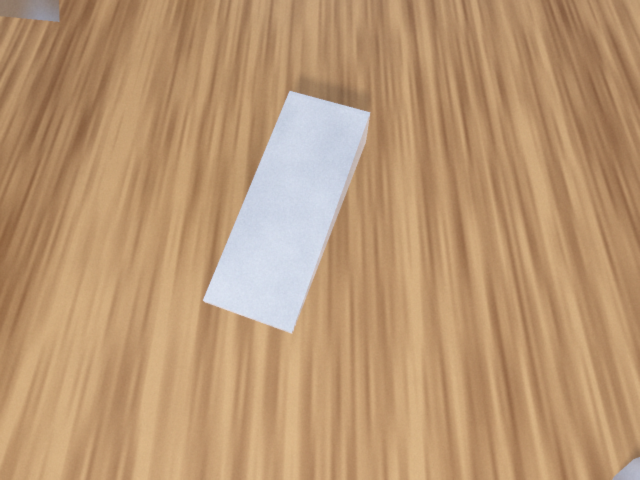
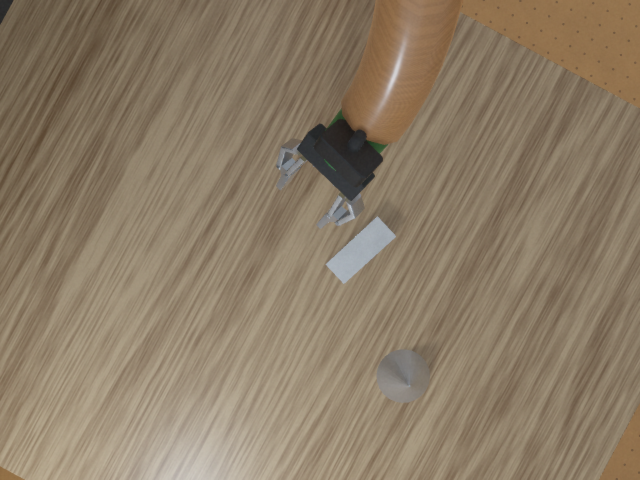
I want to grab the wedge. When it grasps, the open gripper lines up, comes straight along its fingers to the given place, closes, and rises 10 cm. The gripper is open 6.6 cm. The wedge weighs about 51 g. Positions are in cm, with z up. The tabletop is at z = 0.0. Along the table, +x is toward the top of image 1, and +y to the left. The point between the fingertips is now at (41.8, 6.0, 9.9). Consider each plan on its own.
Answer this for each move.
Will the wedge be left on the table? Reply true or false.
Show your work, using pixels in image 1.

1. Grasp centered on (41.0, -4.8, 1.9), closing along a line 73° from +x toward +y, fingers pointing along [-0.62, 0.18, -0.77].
Open fingertips: (228, 155) and (366, 190)
Their height above the table: 1.9 cm
Way in: clear.
The fingers overlap it by 0.8 cm from their tips.
Width at the pads: 4.1 cm
Once gripped, the pads press on it head-on.
Weight: about 51 g
Center of mass: (301, 183)
The pads can hold that.
Answer: false

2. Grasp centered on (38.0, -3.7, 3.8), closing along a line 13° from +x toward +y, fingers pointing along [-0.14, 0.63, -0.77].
Open fingertips: (248, 141) and (277, 291)
Their height above the table: 3.8 cm
Way in: clear.
Between the pads: nothing. They close 2.2 cm to the side of it.
Answer: true

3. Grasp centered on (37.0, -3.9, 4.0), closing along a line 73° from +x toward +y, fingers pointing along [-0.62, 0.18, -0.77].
Open fingertips: (181, 210) and (351, 256)
Their height above the table: 4.0 cm
Way in: clear.
Between the pads: nothing. They close 3.0 cm to the side of it.
Answer: true

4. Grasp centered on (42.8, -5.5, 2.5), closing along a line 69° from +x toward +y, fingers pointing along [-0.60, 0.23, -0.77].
Open fingertips: (245, 110) and (378, 151)
Their height above the table: 2.5 cm
Way in: clear.
The fingers overlap it by 0.4 cm from their tips.
Width at the pads: 4.0 cm
Once gripped, the pads press on it head-on.
Weight: about 51 g
Center of mass: (301, 183)
The pads can hold that.
Answer: false

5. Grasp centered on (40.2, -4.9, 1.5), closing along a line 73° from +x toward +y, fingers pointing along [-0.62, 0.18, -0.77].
Open fingertips: (229, 174) and (367, 209)
Their height above the table: 1.5 cm
Way in: clear.
The fingers overlap it by 1.2 cm from their tips.
Width at the pads: 4.1 cm
Once gripped, the pads press on it head-on.
Weight: about 51 g
Center of mass: (301, 183)
The pads can hold that.
Answer: false
